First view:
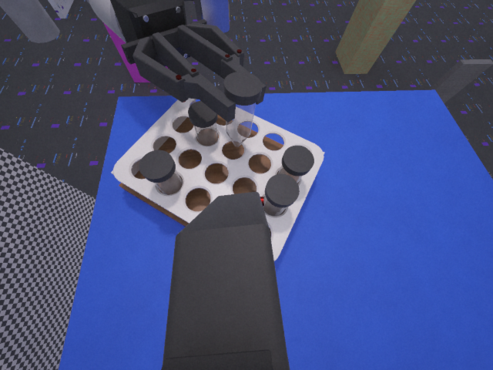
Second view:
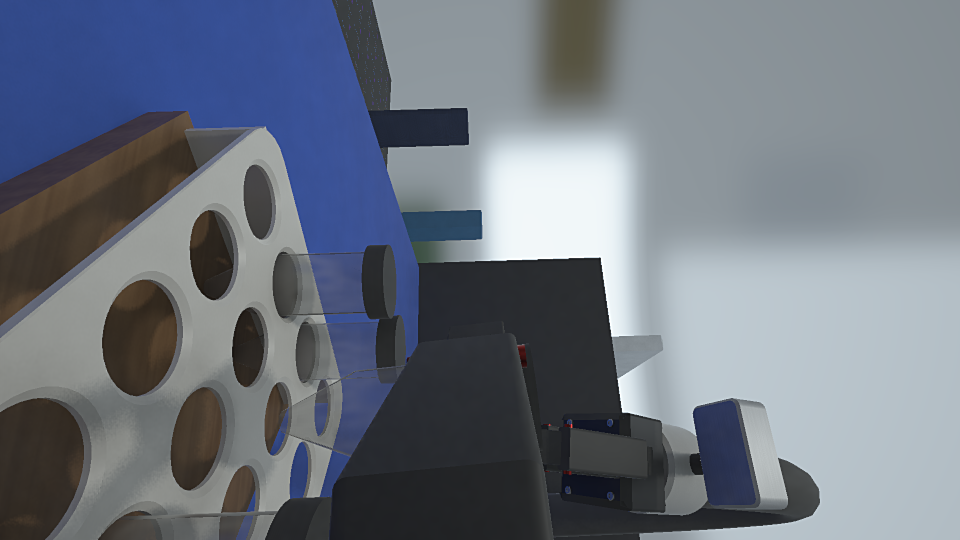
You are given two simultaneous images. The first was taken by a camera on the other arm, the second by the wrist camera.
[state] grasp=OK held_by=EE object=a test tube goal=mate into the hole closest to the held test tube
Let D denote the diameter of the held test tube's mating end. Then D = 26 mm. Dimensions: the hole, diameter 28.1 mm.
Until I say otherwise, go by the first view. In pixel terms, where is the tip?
[237, 144]
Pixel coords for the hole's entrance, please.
[233, 149]
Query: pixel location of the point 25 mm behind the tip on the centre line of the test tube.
[238, 129]
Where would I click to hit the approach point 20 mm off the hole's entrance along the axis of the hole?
[233, 139]
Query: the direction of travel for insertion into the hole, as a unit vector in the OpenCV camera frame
[-0.06, 0.40, 0.91]
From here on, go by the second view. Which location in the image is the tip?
[283, 421]
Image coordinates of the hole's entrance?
[206, 436]
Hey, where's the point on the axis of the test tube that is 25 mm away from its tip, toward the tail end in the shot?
[364, 413]
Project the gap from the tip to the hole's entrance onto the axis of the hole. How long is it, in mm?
19.0 mm
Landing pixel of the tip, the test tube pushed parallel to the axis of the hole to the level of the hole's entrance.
[221, 423]
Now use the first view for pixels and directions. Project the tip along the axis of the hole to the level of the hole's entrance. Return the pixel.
[236, 153]
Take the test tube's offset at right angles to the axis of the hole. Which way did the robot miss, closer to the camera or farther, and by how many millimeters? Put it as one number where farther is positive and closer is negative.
-6.6 mm
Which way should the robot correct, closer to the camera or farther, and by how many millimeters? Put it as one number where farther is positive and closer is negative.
+6.6 mm
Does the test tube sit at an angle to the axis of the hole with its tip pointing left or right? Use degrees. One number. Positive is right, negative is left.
-3
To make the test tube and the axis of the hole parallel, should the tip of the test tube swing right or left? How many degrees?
Right, 3°
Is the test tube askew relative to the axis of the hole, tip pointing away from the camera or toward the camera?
Toward
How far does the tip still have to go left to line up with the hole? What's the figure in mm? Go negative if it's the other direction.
4.6
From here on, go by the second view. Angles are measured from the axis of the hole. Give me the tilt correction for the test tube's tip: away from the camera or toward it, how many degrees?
Toward the camera, 4°
